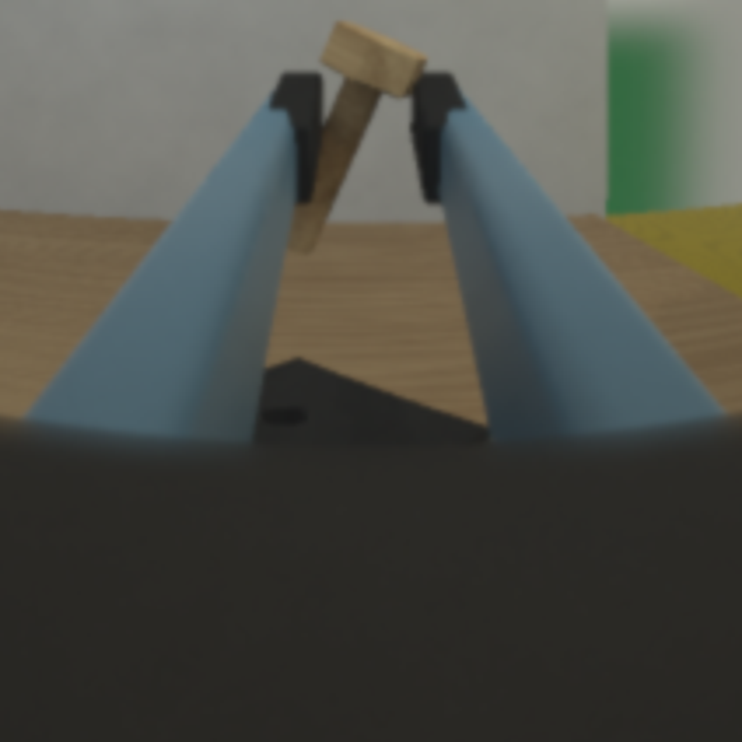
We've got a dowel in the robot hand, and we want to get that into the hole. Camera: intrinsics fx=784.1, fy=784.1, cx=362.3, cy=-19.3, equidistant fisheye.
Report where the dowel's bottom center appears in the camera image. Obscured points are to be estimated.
(293, 244)

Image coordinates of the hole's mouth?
(284, 414)

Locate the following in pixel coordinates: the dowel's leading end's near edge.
(293, 251)

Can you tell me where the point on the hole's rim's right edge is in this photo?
(307, 414)

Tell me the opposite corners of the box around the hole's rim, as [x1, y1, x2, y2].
[261, 405, 307, 424]

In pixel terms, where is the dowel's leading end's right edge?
(312, 251)

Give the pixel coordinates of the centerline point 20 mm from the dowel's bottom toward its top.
(338, 143)

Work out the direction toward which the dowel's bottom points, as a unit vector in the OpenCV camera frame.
[-0.39, 0.92, 0.00]

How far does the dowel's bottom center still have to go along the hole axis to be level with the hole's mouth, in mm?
32.0 mm

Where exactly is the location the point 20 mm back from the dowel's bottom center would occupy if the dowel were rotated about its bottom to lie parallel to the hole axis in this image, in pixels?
(293, 132)

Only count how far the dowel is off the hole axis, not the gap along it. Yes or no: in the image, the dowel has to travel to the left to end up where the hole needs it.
Yes

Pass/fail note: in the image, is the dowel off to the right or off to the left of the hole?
Off to the right

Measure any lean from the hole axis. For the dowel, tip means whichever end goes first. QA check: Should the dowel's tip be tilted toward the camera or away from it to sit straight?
The tip should be tilted 7.7° toward the camera.

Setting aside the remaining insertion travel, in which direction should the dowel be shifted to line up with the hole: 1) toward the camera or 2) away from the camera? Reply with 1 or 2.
1

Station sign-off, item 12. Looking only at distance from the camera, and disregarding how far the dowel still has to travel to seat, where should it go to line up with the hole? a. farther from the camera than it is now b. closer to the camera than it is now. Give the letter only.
b

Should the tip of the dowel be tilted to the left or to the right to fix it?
The tip should be tilted to the right.

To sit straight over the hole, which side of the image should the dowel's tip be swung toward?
Right
